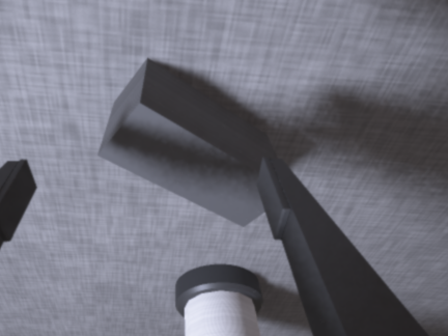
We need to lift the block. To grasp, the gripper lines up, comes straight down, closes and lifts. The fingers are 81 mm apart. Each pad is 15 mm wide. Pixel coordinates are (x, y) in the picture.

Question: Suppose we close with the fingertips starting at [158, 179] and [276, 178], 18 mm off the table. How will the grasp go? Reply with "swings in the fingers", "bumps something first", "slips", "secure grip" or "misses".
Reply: slips
